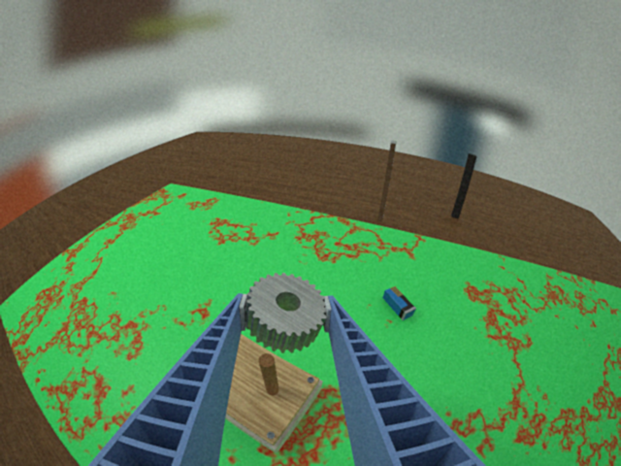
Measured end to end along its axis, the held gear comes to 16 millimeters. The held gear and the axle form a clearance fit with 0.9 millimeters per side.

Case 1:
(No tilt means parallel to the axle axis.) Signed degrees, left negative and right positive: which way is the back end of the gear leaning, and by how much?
+11.8°
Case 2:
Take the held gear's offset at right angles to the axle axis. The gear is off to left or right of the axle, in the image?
Right
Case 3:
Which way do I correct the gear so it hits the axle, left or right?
left
